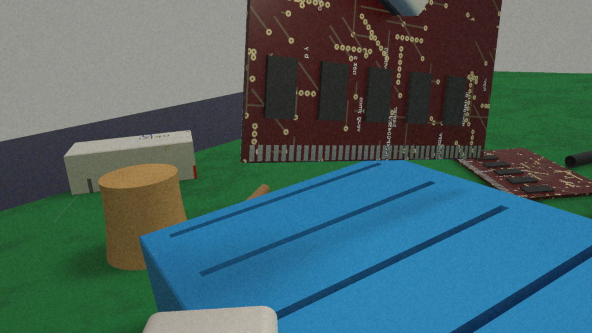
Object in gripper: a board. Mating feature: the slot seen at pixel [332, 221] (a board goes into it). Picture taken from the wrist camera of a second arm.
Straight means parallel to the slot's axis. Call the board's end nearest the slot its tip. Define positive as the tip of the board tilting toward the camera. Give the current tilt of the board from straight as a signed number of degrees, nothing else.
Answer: 13

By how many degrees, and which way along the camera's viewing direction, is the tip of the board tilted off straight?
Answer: 13° toward the camera

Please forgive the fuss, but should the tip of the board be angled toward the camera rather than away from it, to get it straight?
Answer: No

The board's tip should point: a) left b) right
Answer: b

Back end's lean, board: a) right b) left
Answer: a

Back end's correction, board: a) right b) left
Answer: b

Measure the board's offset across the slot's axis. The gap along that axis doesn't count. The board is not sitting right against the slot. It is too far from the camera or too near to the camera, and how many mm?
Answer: Too near to the camera, by 3.9 mm.

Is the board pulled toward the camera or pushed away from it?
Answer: pulled

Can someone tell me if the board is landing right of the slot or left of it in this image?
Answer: It's landing right of it.
